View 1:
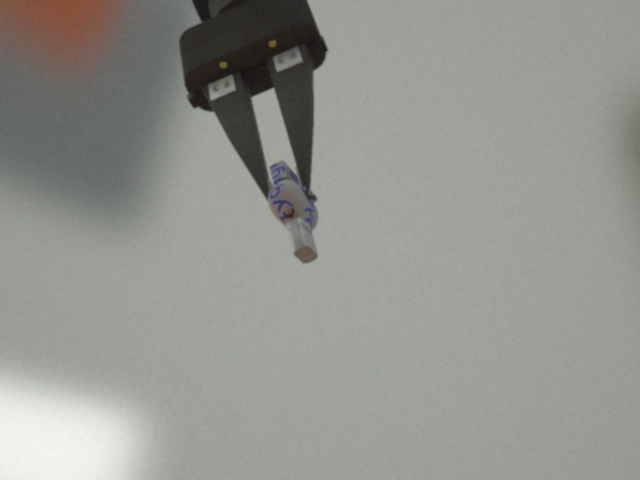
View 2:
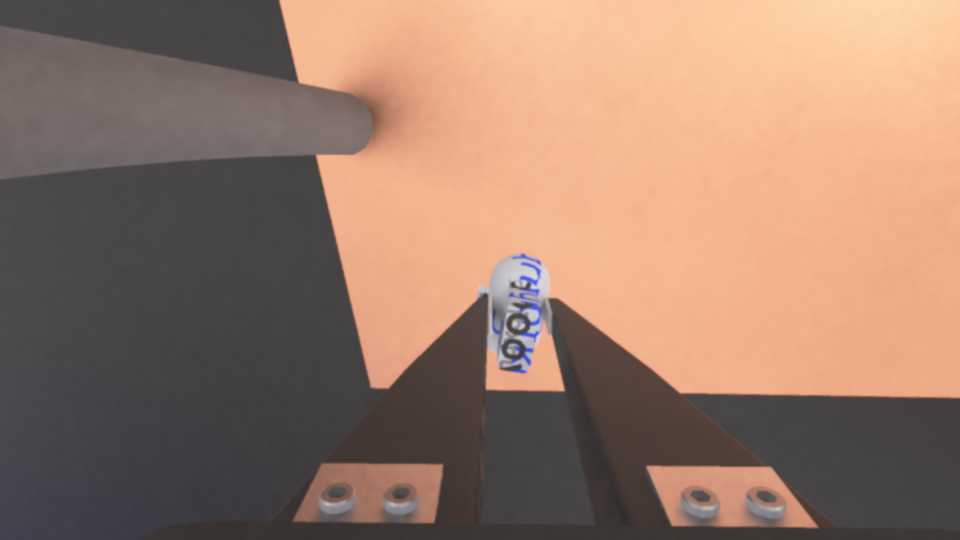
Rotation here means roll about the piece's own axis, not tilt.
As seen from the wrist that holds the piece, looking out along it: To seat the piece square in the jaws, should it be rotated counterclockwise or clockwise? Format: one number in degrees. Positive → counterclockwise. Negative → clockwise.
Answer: 10
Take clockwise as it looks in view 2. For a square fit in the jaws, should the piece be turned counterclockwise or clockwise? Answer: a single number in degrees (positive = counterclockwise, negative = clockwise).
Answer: 10
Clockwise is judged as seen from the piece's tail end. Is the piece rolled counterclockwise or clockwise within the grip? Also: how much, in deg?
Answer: clockwise, 10°
